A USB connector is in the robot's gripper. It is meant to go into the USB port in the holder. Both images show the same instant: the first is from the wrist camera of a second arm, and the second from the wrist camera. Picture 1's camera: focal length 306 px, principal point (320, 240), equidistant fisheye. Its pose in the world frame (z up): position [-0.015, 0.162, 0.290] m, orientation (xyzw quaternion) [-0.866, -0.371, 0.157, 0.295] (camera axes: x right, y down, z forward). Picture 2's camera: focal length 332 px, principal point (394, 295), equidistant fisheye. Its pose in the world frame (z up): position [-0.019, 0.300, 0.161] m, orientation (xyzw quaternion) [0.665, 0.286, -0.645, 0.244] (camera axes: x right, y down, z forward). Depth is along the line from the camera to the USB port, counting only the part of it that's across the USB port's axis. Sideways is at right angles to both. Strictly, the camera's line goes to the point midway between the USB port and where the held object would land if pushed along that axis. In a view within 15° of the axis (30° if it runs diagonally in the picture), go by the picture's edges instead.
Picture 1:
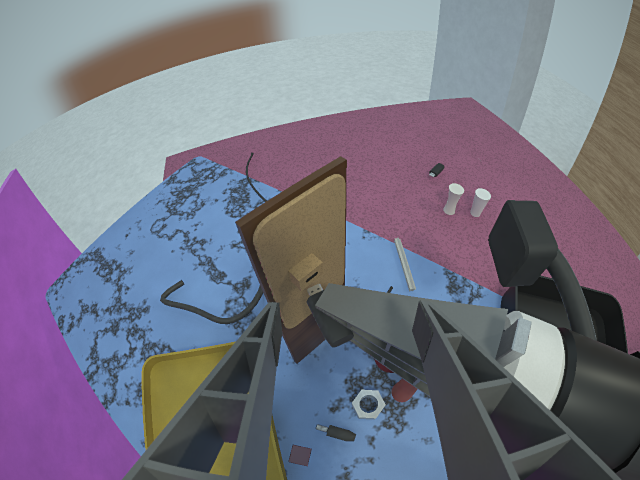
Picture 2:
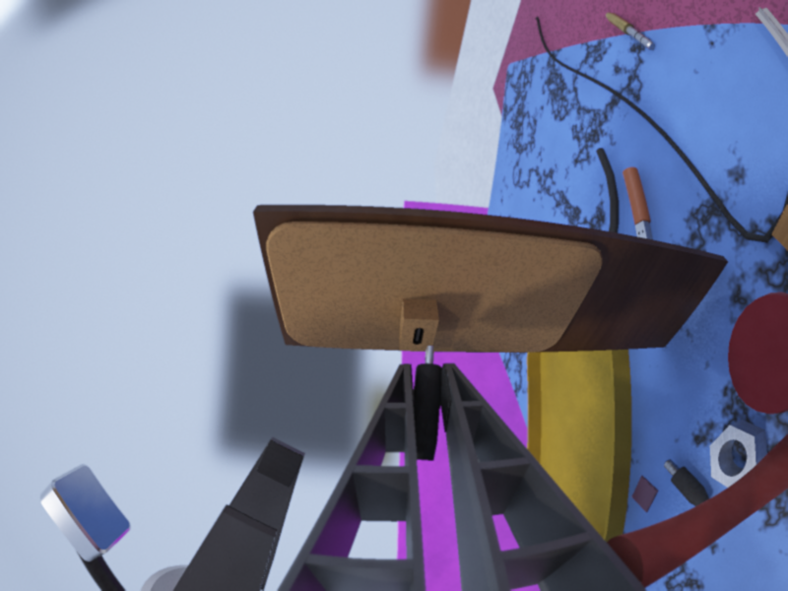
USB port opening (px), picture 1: (311, 277)
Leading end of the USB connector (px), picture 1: (313, 287)
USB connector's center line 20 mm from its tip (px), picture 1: (328, 315)
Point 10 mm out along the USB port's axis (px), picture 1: (324, 288)
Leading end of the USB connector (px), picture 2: (430, 348)
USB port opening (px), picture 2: (418, 336)
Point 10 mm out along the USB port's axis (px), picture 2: (419, 361)
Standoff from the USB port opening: 3.4 mm
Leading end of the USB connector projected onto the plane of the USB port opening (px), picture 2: (429, 341)
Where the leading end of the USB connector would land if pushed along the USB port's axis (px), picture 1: (309, 283)
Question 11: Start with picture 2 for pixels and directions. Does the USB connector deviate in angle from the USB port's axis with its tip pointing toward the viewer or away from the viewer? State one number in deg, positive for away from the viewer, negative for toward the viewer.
-17
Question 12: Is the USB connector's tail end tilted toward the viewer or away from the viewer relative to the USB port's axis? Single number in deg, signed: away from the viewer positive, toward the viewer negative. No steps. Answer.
17
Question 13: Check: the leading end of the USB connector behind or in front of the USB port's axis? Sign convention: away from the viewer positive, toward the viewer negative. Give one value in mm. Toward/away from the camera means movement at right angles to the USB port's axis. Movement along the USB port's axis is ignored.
3.0
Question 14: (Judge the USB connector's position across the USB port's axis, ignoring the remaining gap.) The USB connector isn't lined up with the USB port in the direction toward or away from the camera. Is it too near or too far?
Too far
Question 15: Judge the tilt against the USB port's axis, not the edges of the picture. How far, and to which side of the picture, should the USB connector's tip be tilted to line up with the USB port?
8° to the left
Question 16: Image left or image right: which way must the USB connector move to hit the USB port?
Image left
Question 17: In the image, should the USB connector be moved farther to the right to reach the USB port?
No
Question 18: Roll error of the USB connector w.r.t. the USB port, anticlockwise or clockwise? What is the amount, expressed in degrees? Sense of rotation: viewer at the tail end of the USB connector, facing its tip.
Anticlockwise, 4 degrees
